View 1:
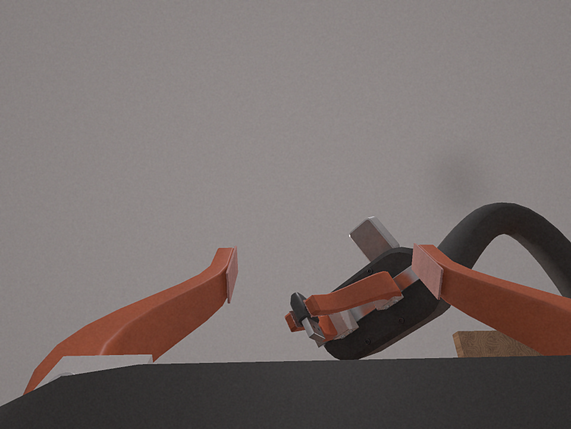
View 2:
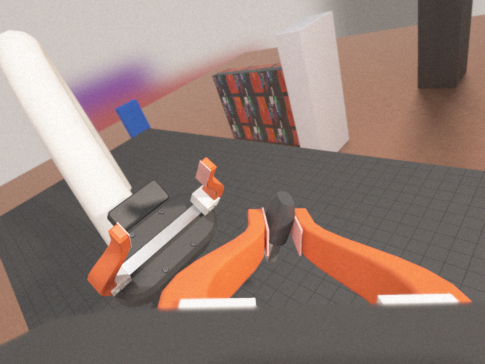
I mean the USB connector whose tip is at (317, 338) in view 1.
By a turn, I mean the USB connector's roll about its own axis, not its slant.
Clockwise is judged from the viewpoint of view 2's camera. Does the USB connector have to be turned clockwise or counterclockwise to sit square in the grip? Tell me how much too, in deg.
clockwise, 11°
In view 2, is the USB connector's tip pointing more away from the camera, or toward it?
away
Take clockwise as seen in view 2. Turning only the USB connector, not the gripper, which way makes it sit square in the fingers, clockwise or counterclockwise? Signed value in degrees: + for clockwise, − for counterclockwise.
11
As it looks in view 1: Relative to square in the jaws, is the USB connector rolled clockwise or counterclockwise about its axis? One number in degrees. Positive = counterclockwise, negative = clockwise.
-11
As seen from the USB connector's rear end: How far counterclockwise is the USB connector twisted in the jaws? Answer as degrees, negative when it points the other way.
11
